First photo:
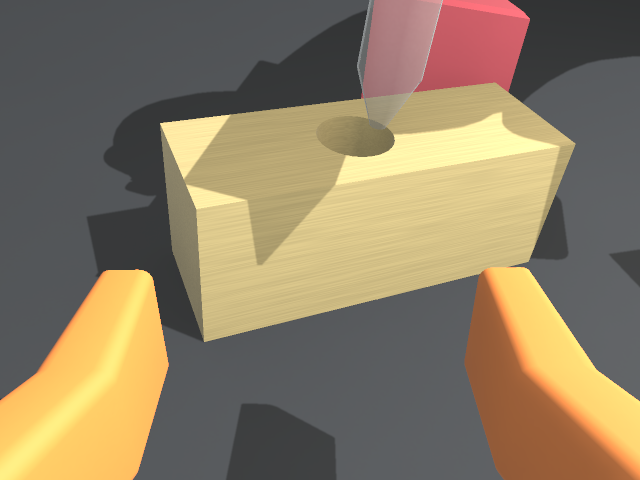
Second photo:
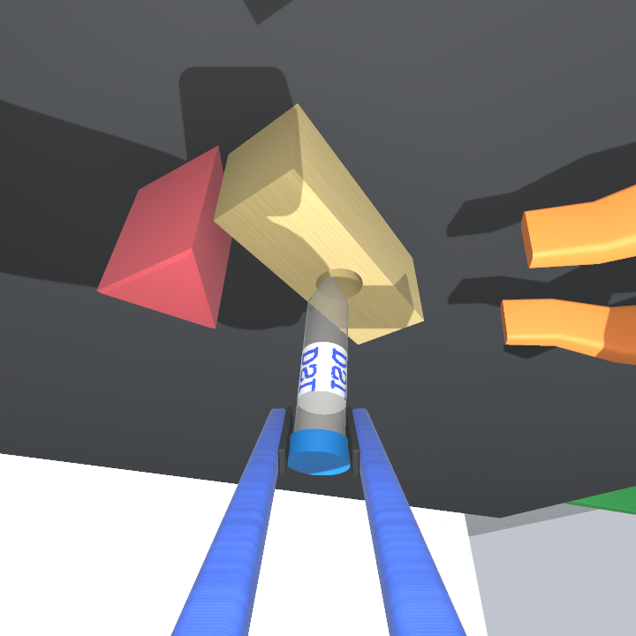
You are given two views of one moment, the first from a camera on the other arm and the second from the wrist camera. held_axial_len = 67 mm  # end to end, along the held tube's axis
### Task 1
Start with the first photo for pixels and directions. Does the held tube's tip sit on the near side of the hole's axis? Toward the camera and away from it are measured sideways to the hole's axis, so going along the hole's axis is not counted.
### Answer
no

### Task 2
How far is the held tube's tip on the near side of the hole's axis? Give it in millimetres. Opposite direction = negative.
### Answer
-3

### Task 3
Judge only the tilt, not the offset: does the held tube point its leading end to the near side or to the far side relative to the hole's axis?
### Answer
near side

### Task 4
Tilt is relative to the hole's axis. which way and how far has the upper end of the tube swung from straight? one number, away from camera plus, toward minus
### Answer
+3°

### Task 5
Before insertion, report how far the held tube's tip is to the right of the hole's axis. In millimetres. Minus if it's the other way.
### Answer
5

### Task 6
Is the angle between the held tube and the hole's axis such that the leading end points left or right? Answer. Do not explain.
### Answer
left

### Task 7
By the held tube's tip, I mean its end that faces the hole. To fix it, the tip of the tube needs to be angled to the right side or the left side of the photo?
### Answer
It needs to be angled to the right side.

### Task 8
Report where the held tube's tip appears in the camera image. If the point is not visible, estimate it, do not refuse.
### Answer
(377, 125)

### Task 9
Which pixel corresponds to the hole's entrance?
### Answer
(355, 135)

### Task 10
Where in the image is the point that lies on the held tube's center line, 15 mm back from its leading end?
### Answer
(392, 61)

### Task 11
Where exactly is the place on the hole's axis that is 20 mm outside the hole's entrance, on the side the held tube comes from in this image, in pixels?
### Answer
(367, 48)

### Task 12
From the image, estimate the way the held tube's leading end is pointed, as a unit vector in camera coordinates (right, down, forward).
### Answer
[-0.15, 0.79, 0.60]

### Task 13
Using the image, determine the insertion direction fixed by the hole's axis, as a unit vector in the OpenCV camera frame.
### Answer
[-0.08, 0.76, 0.64]

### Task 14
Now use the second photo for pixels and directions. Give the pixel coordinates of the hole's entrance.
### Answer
(339, 284)

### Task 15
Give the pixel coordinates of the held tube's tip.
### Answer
(329, 279)

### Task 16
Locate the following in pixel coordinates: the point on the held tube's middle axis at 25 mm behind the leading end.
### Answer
(326, 334)

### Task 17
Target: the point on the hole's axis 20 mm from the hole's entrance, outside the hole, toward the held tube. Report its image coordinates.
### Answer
(340, 328)

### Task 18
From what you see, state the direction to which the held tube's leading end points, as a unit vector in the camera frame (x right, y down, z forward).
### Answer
[0.07, -0.77, 0.64]

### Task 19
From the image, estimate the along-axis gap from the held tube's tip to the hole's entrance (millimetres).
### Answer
1

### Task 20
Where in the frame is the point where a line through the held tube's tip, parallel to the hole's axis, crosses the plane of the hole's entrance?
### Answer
(329, 277)

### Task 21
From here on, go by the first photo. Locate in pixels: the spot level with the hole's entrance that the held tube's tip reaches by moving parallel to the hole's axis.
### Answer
(376, 131)
